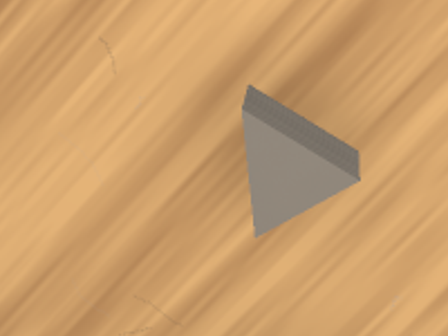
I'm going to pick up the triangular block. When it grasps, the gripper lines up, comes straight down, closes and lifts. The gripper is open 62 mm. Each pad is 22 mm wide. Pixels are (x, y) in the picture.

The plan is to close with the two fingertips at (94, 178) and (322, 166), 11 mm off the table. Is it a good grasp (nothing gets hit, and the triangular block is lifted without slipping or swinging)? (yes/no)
no
